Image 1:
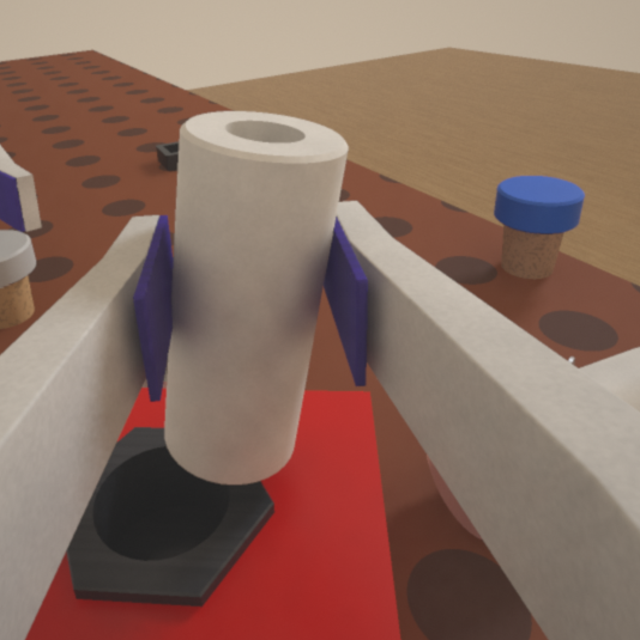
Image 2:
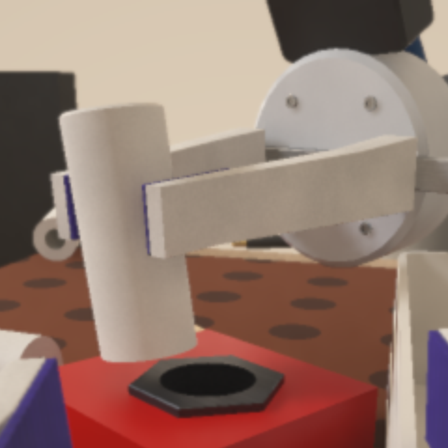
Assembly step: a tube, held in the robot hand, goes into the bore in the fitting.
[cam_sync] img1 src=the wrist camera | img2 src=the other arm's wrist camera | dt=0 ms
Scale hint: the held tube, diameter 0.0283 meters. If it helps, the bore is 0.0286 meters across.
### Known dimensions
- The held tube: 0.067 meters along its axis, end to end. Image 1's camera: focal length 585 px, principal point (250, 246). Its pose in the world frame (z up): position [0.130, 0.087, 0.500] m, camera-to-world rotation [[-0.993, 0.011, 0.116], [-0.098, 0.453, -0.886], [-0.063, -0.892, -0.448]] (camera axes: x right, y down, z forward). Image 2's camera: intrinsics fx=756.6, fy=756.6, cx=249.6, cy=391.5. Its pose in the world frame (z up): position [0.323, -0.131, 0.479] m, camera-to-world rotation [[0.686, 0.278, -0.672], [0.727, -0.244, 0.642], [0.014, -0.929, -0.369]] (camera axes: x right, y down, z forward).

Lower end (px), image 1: (230, 432)
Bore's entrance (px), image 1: (162, 497)
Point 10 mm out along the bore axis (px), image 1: (155, 462)
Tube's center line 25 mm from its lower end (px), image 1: (241, 337)
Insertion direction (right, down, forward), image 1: [0.06, 0.89, 0.45]
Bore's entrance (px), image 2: (208, 378)
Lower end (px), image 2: (149, 349)
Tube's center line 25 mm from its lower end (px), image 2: (136, 264)
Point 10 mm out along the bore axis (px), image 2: (207, 346)
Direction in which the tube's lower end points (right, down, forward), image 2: [0.12, 0.95, 0.27]
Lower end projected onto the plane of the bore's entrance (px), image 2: (150, 375)
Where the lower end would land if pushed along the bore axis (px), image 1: (232, 458)
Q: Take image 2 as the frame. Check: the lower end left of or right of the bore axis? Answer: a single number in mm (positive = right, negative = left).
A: -17.0
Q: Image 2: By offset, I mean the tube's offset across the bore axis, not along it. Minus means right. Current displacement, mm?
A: 17.0 mm
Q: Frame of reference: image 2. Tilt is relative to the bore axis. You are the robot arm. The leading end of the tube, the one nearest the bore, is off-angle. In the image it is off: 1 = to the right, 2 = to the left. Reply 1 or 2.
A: 1
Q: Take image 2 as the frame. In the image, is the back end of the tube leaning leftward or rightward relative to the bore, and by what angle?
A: Leftward, 7°
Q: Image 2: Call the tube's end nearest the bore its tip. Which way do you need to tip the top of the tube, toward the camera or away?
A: toward
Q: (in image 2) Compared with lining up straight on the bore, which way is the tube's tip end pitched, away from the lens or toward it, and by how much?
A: Toward the lens, 6°
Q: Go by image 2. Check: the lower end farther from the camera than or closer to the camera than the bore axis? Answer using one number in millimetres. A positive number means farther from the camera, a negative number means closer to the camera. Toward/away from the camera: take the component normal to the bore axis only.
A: 4.0
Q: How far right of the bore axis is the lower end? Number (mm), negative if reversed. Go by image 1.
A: 16.1
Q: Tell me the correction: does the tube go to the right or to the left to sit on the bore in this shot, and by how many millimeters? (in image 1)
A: To the left, 16.1 millimeters
